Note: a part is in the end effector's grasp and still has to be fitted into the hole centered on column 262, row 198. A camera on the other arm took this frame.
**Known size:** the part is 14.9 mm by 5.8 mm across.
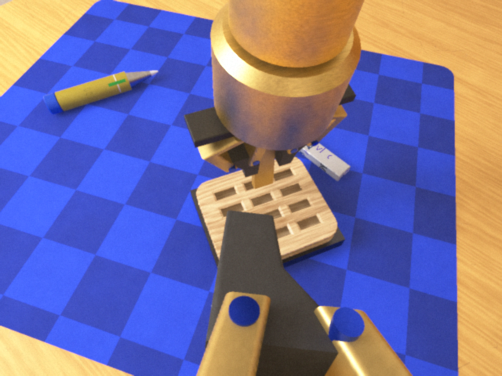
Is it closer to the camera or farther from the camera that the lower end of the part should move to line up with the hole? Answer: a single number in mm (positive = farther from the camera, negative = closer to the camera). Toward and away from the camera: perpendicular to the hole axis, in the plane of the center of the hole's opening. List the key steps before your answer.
Lower end at [262, 184], hole at [262, 198]
Gap along the axis ≈ 11.0 mm
Pushed straight in, it lands at [261, 192]
Its miss has a component of 6.7 px farther from the camera
Scale that way ≈ 1.11 px/mm
Offset = 6.7 / 1.11 = 6.0 mm
Answer: -6.0
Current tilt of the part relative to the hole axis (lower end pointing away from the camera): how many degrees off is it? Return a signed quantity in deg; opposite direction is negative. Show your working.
If it were straight, the part would be seen about 33° from end-on
It's seen about 41° from end-on
Its top leans 41 - 33 = 8° farther from the camera, so its lower end points closer to the camera
Answer: -8
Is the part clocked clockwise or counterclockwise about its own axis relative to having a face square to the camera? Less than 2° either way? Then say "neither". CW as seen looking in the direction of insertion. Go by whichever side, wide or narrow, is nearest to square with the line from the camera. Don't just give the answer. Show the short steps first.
Across its lower end, its midline runs from [254, 187] to [270, 181]
Square to the camera, that would run from [253, 184] to [271, 184]
So it's rolled about 24° counterclockwise
Answer: Counterclockwise
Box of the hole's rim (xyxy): [250, 191, 274, 206]
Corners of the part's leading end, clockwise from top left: [253, 185], [269, 180], [271, 183], [255, 188]
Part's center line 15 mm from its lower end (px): [262, 170]
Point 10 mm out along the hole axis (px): [263, 192]
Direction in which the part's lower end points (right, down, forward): [0.01, 0.64, 0.77]
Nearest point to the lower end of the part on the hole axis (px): [263, 191]
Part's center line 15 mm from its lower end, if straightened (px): [263, 173]
